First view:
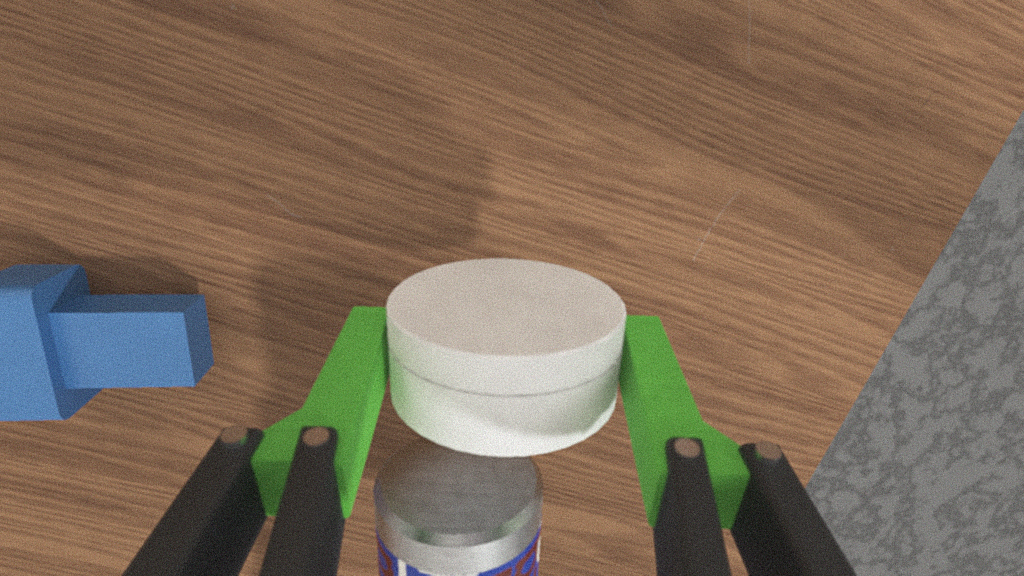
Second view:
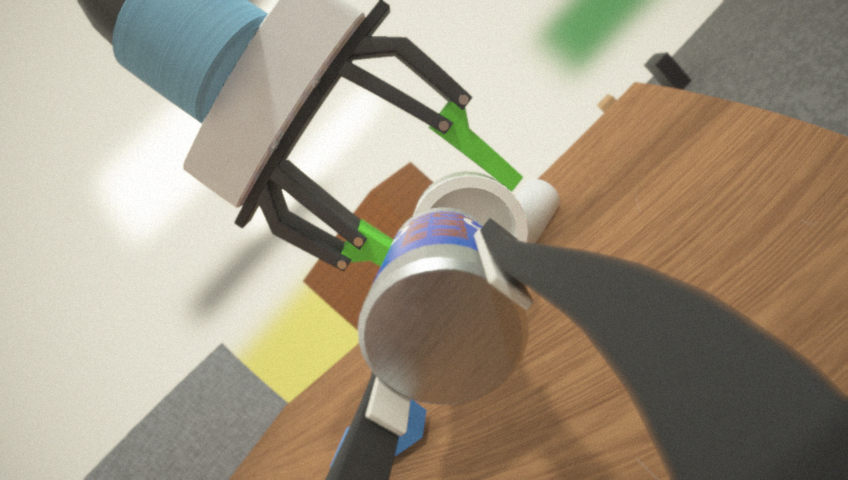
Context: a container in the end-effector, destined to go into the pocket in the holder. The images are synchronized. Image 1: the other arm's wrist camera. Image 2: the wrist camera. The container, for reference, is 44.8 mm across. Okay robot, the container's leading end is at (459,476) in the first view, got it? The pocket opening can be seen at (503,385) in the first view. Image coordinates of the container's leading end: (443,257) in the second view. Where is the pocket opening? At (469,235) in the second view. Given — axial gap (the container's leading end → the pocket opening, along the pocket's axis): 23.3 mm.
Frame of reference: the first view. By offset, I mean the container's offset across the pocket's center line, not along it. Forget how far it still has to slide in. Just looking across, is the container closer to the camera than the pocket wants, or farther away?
closer

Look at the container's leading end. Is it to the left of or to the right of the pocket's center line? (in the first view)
left

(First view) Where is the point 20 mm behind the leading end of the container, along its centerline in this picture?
(459,533)

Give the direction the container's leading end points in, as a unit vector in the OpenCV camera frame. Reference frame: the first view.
[0.03, -0.92, -0.39]

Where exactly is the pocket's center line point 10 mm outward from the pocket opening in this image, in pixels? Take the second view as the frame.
(471,240)

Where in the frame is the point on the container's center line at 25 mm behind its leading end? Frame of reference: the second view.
(443,279)

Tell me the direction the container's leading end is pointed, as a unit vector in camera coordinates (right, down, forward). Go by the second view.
[0.05, -0.23, 0.97]

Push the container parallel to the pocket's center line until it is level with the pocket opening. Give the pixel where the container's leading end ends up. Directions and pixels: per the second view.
(443,243)

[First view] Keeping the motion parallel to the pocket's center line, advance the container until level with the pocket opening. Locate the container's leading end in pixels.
(459,401)
